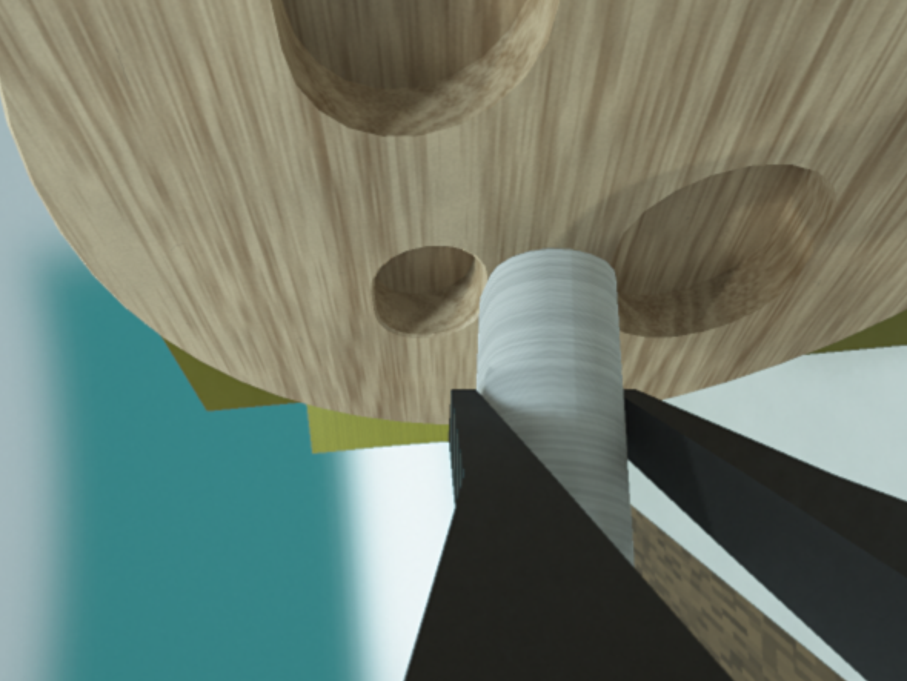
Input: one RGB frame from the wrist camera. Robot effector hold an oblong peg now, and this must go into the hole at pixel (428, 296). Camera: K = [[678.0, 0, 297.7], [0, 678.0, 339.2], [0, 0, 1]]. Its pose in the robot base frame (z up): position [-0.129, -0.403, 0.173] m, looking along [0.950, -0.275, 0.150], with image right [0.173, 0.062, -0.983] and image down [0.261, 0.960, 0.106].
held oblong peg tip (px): (543, 289)
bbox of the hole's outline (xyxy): [374, 248, 483, 336]
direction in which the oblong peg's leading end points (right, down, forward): [0.15, -0.89, 0.44]
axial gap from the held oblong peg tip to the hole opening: 10.4 mm
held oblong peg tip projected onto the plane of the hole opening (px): (535, 258)
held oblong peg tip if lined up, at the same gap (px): (433, 326)
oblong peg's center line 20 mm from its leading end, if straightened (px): (561, 355)
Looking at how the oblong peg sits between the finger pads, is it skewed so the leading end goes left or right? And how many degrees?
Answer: right, 9°
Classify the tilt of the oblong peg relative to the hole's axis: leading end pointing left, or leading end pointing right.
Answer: right
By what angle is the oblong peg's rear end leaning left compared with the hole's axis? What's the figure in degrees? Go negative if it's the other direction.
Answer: 11
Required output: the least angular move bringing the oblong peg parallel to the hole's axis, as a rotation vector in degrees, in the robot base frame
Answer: [-10, -3, 7]
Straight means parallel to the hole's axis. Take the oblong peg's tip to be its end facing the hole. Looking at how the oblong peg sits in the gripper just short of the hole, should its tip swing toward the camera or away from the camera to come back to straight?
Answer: Its tip should swing 5° away from the camera.
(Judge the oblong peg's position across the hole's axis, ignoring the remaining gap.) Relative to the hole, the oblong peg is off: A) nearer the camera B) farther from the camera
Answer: A
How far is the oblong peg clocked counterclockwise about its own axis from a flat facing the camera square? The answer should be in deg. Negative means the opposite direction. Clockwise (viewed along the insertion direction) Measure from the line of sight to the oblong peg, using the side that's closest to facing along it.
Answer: -17
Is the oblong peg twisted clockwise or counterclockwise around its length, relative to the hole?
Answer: clockwise
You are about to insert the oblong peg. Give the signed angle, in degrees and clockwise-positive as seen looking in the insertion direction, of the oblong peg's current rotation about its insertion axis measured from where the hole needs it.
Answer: +11°
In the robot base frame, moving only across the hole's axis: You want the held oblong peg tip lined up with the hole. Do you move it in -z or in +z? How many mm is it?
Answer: +z, 27.8 mm
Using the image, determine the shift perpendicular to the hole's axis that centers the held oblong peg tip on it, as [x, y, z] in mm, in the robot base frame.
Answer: [10.2, 3.6, 27.8]
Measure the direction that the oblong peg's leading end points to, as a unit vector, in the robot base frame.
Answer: [0.21, -0.96, -0.18]
